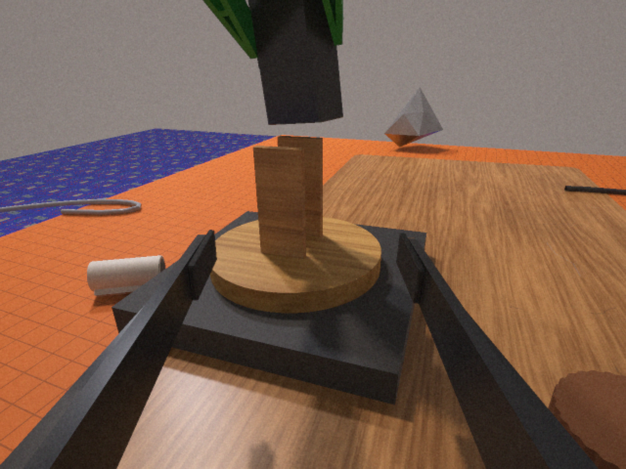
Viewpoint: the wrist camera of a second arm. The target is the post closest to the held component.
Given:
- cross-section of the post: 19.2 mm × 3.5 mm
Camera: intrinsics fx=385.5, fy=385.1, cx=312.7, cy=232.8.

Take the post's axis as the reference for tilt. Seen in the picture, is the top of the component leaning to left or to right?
left
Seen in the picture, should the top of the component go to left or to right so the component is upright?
right
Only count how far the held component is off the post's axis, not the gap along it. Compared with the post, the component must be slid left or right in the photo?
Left
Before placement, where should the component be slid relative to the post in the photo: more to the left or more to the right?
It should be slid more to the left.
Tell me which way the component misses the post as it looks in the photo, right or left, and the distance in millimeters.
Right, 2.3 millimeters
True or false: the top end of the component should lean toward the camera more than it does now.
True
